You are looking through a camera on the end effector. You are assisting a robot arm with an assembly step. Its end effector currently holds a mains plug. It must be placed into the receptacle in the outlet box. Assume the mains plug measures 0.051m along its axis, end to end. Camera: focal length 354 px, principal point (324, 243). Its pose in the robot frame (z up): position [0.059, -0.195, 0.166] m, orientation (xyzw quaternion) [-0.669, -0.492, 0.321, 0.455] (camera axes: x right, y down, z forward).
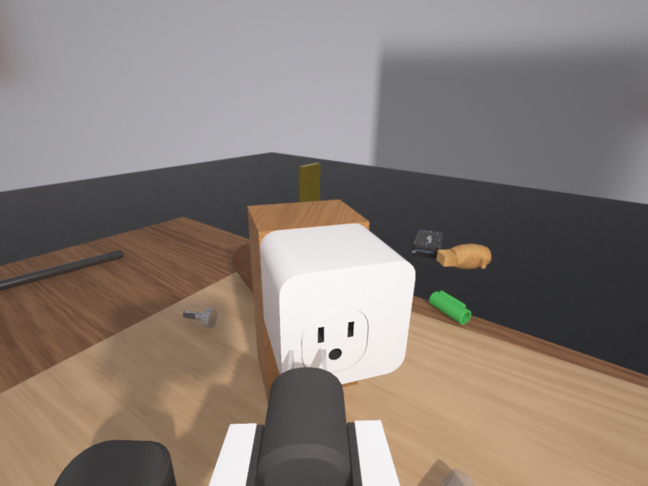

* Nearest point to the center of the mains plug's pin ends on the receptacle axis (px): (337, 346)
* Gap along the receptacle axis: 0.0024 m
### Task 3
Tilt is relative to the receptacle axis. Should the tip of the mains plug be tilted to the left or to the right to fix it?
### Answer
The tip should be tilted to the left.
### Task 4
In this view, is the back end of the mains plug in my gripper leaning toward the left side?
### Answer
Yes
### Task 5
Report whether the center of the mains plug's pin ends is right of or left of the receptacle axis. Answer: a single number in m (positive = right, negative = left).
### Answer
-0.0139
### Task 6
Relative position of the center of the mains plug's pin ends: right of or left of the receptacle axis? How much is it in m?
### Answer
Left, 0.0139 m
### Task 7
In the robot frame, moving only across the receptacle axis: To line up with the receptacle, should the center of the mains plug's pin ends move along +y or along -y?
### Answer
+y
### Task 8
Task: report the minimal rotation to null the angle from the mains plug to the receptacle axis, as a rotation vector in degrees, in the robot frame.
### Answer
[0, 1, 17]
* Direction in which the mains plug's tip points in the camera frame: [-0.02, -0.37, 0.93]
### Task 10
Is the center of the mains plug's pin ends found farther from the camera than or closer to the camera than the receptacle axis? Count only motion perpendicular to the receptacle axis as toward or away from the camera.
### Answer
Farther
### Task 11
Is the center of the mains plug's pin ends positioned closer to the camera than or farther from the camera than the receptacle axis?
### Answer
Farther
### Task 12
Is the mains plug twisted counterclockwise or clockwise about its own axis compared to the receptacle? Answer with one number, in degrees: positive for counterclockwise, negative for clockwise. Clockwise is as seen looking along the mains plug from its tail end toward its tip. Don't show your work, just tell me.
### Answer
+1
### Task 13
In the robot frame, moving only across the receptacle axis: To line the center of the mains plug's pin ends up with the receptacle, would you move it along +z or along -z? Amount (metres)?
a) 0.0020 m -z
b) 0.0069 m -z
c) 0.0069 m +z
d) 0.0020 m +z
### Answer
c
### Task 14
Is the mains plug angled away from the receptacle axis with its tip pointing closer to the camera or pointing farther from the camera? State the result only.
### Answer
Farther
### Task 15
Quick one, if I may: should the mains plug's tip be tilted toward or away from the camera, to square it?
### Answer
Toward
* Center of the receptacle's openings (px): (335, 342)
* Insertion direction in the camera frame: [-0.31, -0.37, 0.88]
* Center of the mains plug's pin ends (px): (308, 366)
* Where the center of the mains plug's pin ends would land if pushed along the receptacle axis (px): (306, 362)
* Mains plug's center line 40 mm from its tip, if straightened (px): (344, 455)
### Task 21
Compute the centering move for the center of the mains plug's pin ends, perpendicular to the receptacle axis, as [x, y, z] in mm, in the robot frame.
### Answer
[0.0, 12.2, 6.9]
